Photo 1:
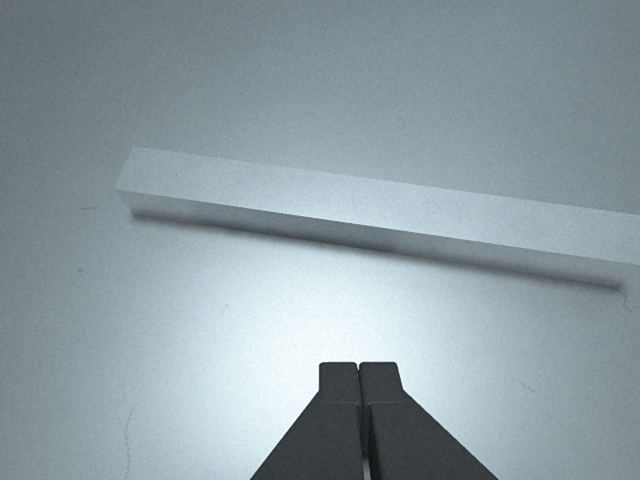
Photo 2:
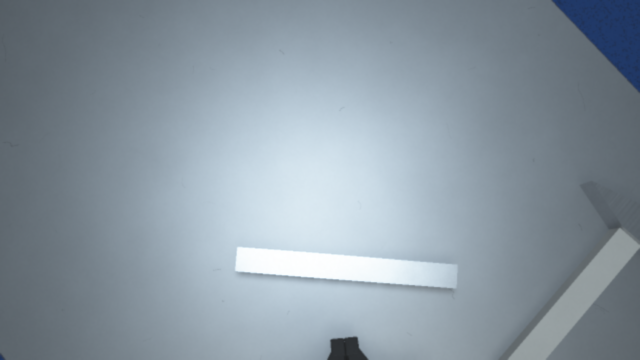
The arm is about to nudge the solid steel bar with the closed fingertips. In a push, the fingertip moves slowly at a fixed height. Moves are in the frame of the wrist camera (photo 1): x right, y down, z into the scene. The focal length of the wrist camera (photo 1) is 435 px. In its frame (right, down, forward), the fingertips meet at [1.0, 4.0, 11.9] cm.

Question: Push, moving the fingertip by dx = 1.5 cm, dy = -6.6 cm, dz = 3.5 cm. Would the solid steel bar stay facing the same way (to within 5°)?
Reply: No
